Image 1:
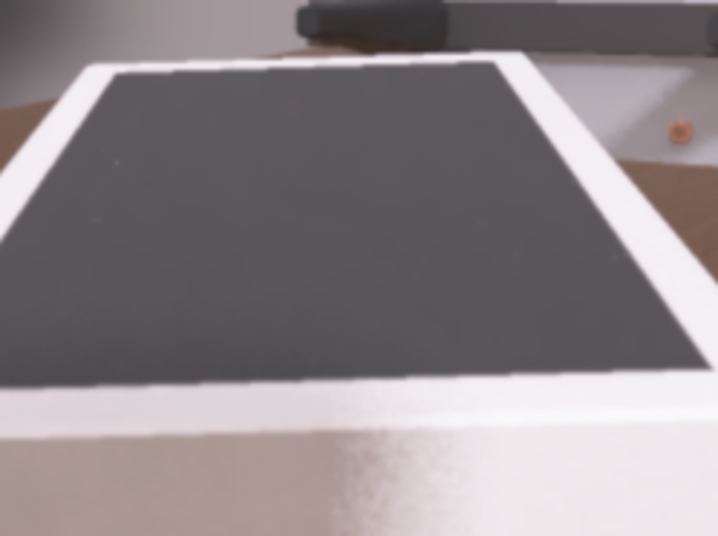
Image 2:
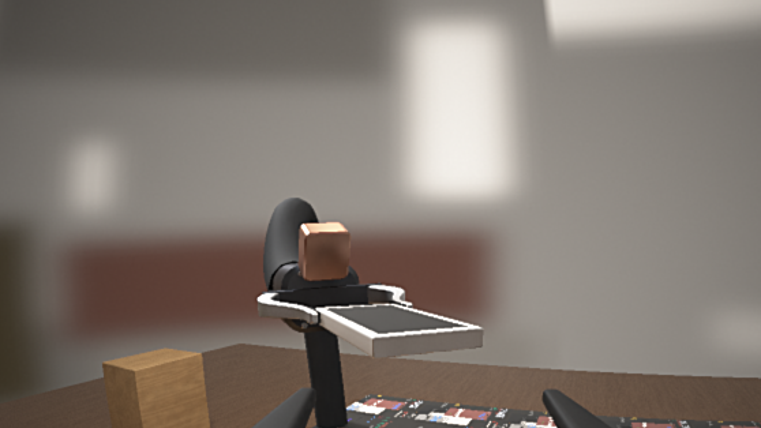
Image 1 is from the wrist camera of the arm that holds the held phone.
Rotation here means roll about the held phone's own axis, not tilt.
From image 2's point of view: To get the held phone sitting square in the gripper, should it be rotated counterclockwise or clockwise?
Counterclockwise

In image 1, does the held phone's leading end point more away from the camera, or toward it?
Away

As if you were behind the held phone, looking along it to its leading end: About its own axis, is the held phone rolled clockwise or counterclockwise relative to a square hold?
Counterclockwise
